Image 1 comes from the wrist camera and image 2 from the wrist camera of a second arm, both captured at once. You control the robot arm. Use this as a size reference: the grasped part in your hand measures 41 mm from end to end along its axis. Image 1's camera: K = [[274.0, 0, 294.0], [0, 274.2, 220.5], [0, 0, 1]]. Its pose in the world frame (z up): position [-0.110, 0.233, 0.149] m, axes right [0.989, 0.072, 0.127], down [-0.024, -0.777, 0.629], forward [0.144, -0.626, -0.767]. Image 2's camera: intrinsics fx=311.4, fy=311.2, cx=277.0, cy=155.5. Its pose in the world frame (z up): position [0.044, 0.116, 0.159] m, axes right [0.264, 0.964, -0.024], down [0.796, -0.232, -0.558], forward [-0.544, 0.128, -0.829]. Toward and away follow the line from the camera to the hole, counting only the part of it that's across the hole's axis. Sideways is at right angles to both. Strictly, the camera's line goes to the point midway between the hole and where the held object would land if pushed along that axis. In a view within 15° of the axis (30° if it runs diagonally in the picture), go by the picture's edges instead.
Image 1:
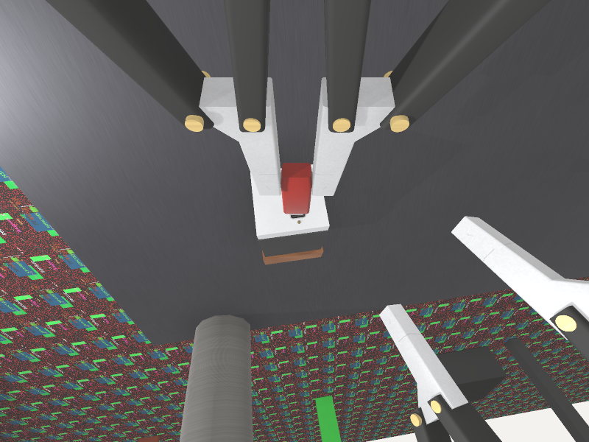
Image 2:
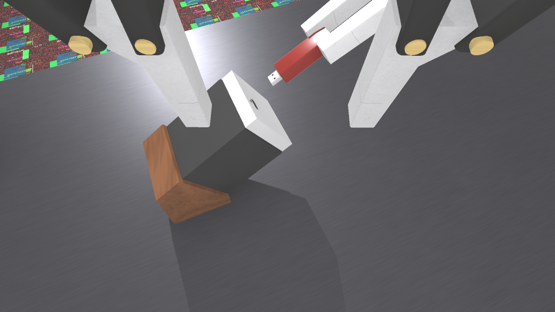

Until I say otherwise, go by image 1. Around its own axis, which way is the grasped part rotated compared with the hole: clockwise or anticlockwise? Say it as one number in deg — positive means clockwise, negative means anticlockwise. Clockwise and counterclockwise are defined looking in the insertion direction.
+9
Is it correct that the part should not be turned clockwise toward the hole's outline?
Yes
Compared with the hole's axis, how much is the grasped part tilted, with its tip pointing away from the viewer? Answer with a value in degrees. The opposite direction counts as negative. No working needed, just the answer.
-3
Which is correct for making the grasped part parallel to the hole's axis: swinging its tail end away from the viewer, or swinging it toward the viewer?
toward
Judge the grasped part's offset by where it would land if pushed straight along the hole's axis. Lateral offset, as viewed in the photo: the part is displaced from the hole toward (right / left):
Left
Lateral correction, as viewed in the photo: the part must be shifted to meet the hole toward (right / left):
Right
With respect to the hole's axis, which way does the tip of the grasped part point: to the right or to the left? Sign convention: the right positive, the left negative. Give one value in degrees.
+1
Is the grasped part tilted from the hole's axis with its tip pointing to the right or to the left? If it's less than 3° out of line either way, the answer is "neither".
neither
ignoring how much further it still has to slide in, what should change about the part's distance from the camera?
make it farther
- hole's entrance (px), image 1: (298, 215)
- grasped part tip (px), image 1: (296, 213)
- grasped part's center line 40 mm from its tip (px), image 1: (296, 171)
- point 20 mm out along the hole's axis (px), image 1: (298, 202)
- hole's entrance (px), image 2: (254, 104)
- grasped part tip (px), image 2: (270, 81)
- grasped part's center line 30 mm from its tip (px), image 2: (313, 48)
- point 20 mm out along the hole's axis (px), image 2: (280, 82)
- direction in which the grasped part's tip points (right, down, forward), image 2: [-0.80, 0.57, 0.21]
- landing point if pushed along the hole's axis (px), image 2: (249, 98)
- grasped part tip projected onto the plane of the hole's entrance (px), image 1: (296, 222)
